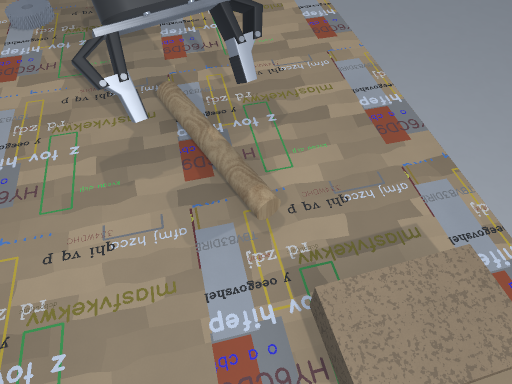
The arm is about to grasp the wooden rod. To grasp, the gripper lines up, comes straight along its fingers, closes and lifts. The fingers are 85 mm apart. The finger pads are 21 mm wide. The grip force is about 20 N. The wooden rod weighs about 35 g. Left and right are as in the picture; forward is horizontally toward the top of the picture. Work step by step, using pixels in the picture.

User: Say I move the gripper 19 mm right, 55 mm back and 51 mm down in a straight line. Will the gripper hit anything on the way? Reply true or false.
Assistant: Path of the gripper's tip: [196, 99] to [219, 191]
Height above the table: 36 mm to -15 mm
After 46 mm, a finger hits the table at [251, 134].
Answer: true
